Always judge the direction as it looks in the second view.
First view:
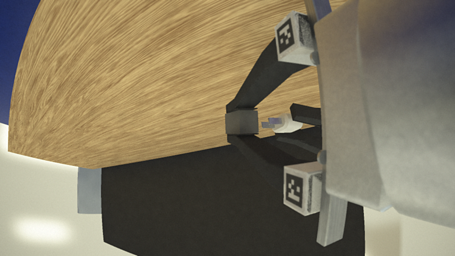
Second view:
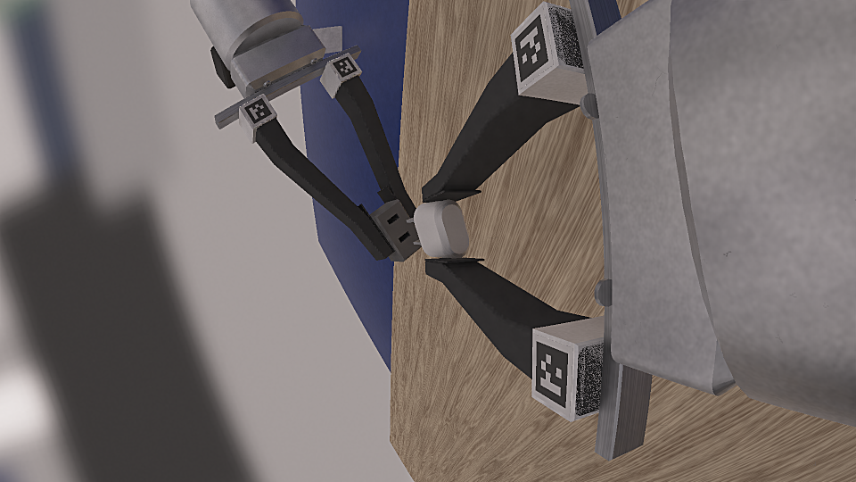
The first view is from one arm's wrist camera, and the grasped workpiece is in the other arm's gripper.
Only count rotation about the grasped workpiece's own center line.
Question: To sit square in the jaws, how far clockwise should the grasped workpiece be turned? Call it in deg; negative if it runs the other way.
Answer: 18
